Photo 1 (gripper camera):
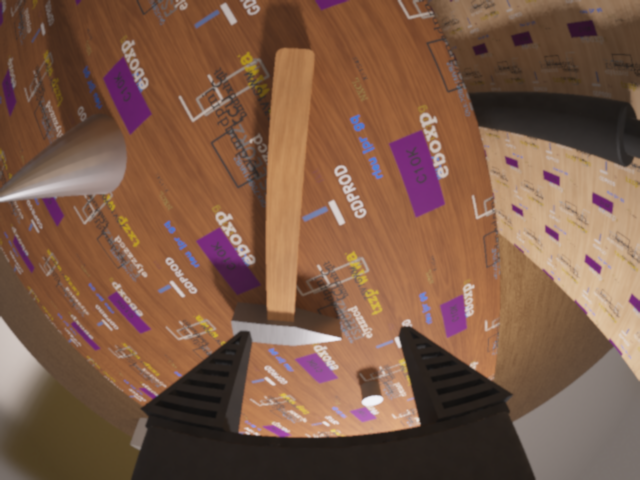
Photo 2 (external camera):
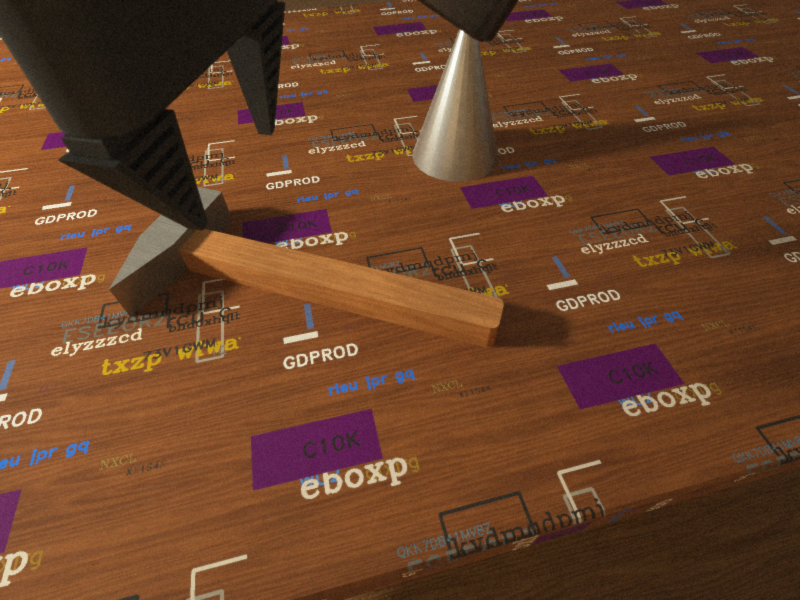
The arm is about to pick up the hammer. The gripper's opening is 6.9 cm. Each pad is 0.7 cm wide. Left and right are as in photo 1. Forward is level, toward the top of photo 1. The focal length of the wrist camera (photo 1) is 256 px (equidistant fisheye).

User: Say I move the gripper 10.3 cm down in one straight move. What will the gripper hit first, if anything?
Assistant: The hammer
